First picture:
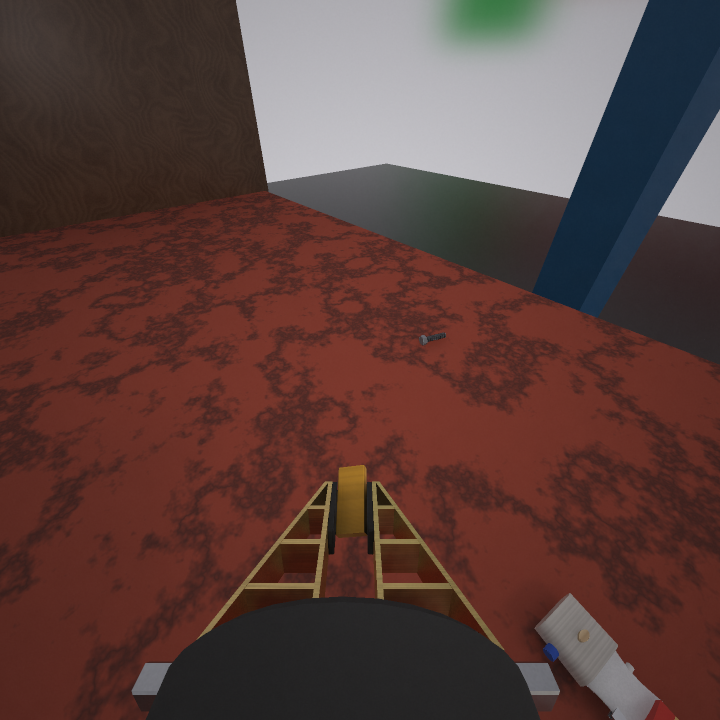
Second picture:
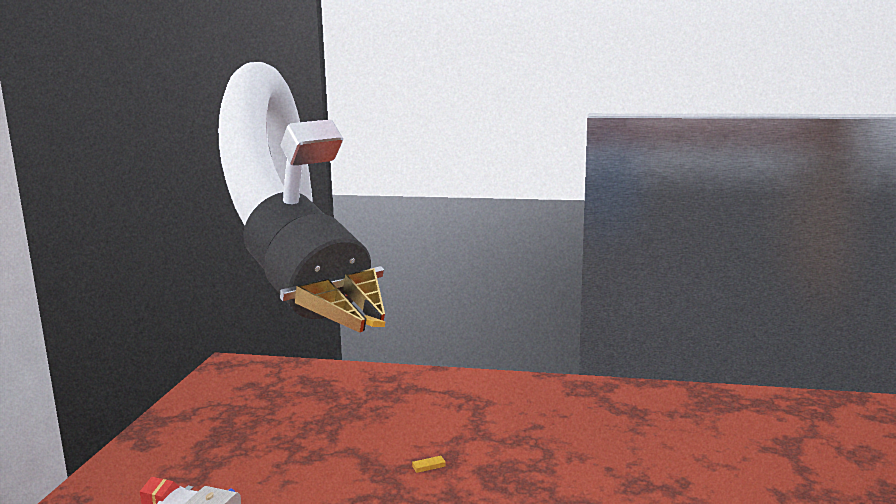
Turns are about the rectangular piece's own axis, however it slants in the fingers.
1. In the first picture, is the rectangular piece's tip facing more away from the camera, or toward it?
away

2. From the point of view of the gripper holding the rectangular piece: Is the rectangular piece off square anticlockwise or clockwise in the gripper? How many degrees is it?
15 degrees anticlockwise

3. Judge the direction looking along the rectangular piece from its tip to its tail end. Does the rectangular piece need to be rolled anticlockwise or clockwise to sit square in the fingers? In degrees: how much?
15 degrees anticlockwise
